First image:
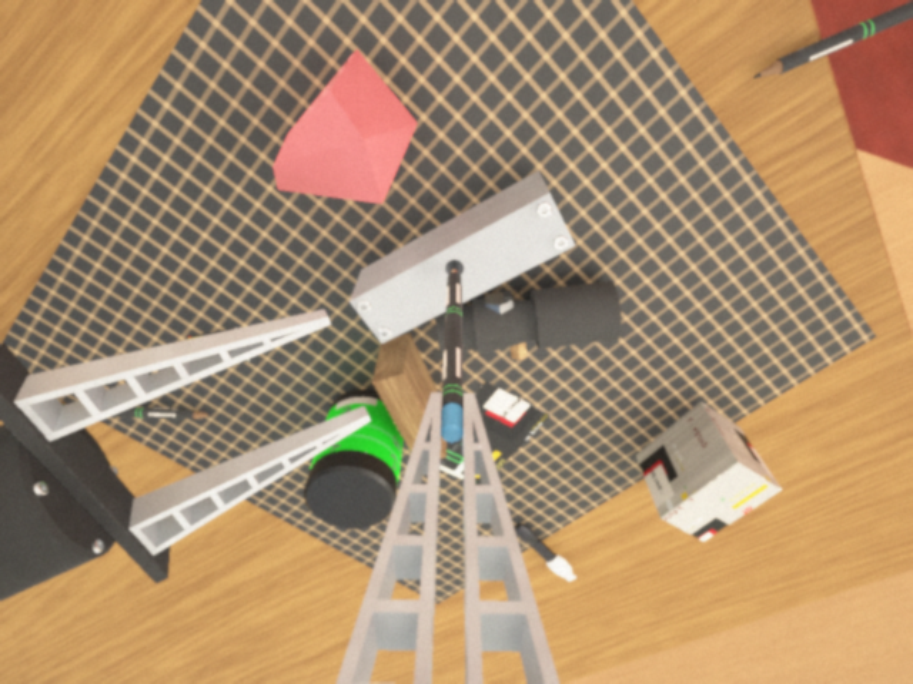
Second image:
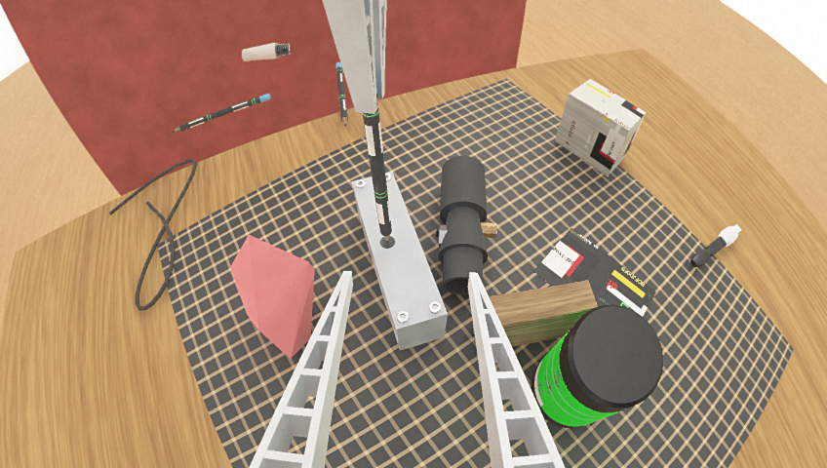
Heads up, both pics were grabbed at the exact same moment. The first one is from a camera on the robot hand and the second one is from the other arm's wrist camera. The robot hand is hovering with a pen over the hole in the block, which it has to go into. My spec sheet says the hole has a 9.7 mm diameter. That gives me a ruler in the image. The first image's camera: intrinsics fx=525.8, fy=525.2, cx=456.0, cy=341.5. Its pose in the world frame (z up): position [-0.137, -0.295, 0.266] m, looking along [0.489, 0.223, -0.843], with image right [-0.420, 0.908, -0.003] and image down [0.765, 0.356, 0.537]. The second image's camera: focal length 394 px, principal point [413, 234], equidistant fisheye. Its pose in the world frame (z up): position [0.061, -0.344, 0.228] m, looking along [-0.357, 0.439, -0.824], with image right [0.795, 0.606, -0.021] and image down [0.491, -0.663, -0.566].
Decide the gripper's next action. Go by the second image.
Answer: It's lined up and straight, so push it straight in.
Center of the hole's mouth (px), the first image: [454, 268]
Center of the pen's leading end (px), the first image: [454, 268]
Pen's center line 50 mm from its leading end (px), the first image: [453, 318]
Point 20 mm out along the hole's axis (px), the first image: [454, 286]
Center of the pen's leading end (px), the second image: [387, 241]
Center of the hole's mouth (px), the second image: [387, 242]
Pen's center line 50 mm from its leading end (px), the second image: [380, 188]
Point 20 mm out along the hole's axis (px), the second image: [384, 223]
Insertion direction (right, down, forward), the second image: [0.02, 0.57, 0.82]
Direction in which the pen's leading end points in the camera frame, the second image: [0.02, 0.57, 0.82]
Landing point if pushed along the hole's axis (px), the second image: [387, 242]
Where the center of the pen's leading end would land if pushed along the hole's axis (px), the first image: [454, 268]
